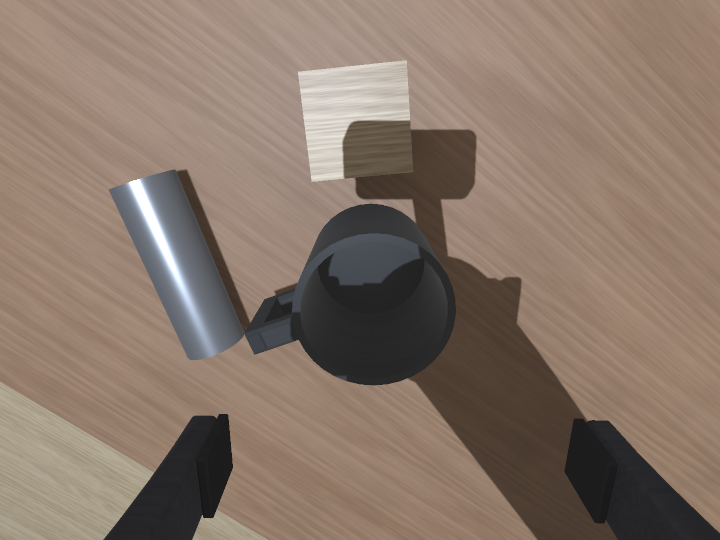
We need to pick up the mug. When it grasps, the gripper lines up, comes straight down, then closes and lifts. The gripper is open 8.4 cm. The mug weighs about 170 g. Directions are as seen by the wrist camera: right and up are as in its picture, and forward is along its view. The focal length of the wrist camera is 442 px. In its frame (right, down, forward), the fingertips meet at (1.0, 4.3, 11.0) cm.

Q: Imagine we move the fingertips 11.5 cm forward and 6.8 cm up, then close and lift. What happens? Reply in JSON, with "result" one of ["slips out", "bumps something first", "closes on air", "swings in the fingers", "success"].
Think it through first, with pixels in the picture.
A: Open fingertips: (297, 221) and (461, 222)
Their height above the table: 3.3 cm
Way in: clear.
The fingers overlap it by 4.6 cm from their tips.
They meet a corner or a slope.
That's too steep for friction to hold.
Answer: {"result": "slips out"}

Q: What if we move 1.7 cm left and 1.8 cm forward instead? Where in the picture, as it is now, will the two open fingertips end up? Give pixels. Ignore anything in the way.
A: (191, 415) and (480, 419)

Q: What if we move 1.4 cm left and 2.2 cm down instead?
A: (174, 529) and (511, 534)

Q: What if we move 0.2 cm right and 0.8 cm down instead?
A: (239, 472) and (576, 476)

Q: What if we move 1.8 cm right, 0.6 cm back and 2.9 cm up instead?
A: (301, 328) and (656, 332)

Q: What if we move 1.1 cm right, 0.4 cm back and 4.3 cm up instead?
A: (272, 266) and (623, 270)

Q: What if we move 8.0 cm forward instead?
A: (285, 368) and (480, 371)
